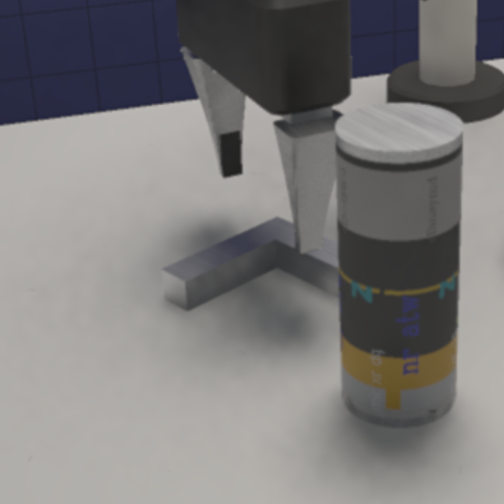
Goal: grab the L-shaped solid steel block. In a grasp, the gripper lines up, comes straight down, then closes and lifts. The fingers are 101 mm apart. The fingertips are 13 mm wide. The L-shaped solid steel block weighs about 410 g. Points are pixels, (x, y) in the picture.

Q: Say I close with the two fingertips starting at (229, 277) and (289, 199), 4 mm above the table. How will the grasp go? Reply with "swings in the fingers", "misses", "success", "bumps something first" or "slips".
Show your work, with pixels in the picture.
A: Way in: a finger hits the L-shaped solid steel block at (236, 257).
Answer: bumps something first
